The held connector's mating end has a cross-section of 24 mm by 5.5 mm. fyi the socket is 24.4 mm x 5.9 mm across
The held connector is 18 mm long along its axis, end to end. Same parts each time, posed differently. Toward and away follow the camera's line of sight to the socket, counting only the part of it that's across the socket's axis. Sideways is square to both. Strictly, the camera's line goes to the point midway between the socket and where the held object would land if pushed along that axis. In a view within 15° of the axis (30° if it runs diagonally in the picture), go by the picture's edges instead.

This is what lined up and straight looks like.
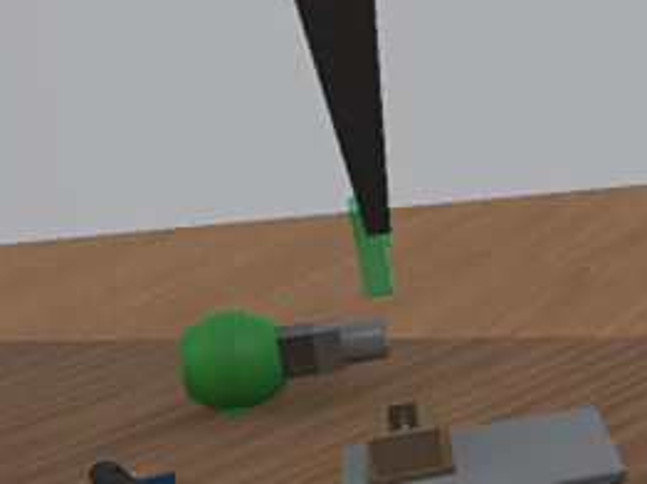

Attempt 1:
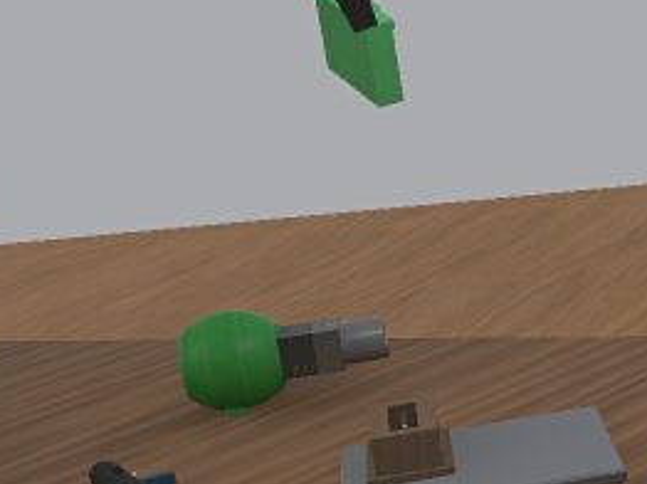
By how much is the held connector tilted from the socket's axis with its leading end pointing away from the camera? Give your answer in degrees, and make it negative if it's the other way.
20

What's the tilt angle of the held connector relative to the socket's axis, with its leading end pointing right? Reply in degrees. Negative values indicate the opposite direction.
0

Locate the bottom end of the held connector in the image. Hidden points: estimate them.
[365, 85]

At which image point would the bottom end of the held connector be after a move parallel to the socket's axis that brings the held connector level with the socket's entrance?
[424, 411]

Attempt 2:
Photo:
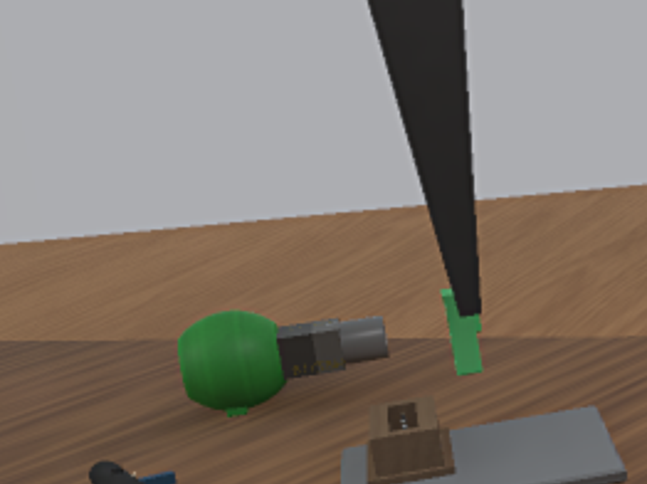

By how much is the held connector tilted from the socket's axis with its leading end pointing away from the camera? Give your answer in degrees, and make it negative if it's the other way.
-6

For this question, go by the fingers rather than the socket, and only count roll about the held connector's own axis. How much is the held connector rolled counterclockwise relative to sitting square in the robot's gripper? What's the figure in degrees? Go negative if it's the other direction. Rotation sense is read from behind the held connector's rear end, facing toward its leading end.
0

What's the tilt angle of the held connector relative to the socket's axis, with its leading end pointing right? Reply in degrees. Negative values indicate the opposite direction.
0

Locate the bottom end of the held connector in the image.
[469, 369]

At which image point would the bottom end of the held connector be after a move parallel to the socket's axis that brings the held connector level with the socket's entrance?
[470, 378]

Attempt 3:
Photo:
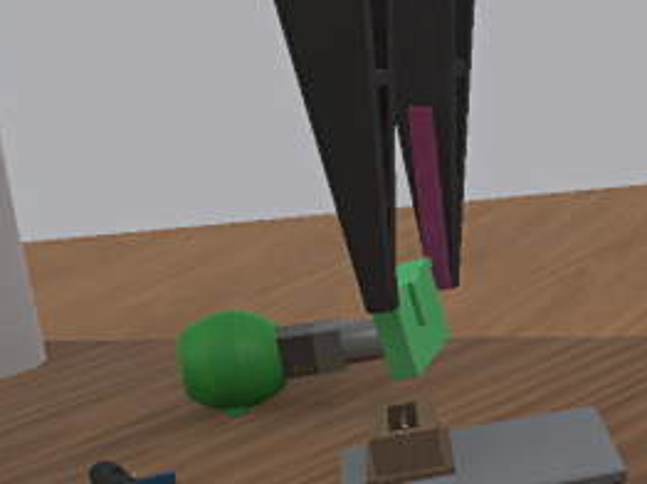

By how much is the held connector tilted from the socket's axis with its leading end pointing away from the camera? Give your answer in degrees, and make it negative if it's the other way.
5

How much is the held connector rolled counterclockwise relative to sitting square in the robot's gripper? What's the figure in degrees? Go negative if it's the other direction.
4

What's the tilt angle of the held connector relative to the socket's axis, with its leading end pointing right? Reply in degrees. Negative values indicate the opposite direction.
7

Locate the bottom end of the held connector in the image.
[422, 359]

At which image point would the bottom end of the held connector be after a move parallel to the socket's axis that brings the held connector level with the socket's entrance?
[432, 414]

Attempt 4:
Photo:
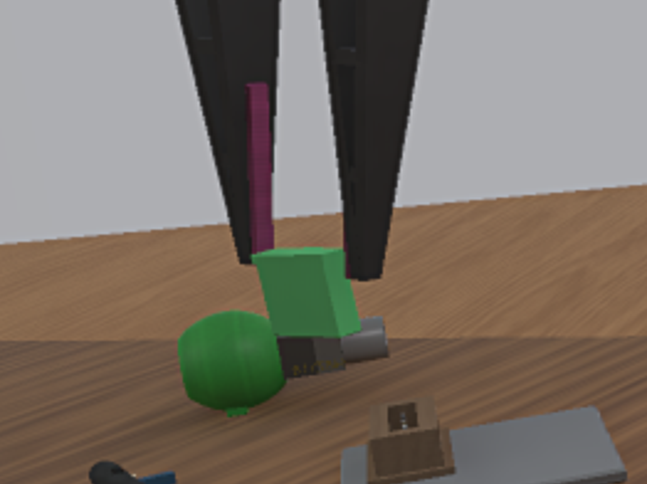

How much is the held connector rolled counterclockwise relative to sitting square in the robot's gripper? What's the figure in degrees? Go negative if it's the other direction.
-7

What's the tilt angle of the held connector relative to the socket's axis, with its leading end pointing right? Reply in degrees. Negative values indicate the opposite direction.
3

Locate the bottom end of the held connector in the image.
[317, 333]

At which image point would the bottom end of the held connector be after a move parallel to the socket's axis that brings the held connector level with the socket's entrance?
[333, 417]
